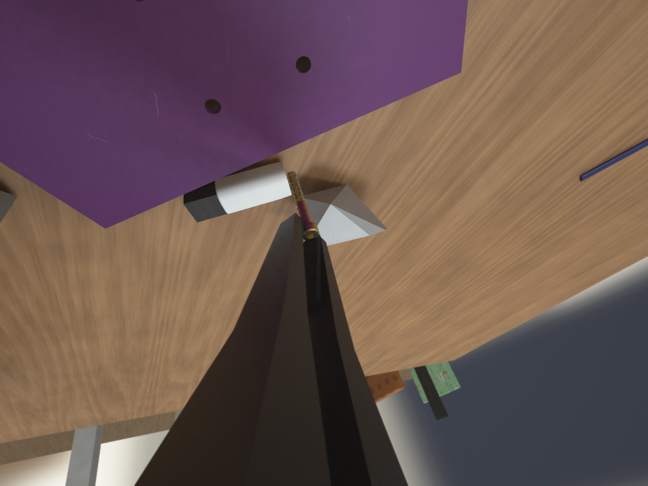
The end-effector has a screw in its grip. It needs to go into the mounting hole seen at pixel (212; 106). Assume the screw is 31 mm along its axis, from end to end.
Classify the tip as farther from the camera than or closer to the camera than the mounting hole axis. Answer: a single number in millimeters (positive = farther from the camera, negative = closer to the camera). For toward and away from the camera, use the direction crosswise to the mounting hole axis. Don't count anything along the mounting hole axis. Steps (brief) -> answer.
Tip at (291, 174), mounting hole at (212, 106)
Gap along the axis ≈ 8.6 mm
Pushed straight in, it lands at (287, 161)
Its miss has a component of 66.0 px farther from the camera
Scale that way ≈ 2.44 px/mm
Offset = 66.0 / 2.44 = 27.0 mm
=> 27.0

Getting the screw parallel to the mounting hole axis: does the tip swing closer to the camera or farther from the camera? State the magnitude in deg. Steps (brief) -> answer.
Tip at (291, 174)
30 mm back along its center line: (309, 232)
If it were straight, that would be at (309, 232)
The difference has a component of 0.4 px farther from the camera
At about 1.85 px/mm, that's 0.4 / 1.85 = 0.2 mm
Its tail end leans asin(0.2 / 30) = 0° that way
=> 0 degrees

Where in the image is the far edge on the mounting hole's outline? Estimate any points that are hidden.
(215, 113)

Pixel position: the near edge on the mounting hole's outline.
(210, 99)

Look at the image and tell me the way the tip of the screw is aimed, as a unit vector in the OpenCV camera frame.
[-0.27, -0.78, 0.57]

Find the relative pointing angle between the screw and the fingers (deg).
22 degrees

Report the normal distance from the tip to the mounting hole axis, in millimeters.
34.6 mm
